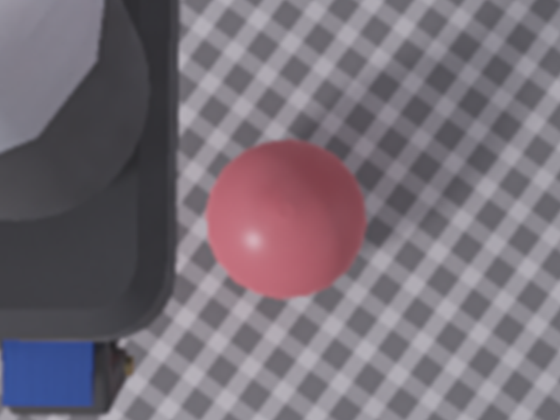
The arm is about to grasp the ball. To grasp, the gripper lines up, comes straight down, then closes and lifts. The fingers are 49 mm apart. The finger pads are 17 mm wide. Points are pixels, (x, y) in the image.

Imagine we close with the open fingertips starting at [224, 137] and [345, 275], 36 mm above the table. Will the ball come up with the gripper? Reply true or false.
false
